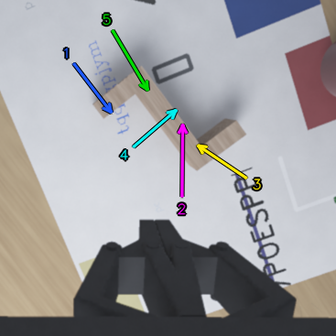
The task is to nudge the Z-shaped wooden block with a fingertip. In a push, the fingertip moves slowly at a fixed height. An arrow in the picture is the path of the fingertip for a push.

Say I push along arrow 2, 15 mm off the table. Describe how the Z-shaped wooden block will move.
It slides, and turns counterclockwise by about 25° (seen from above).
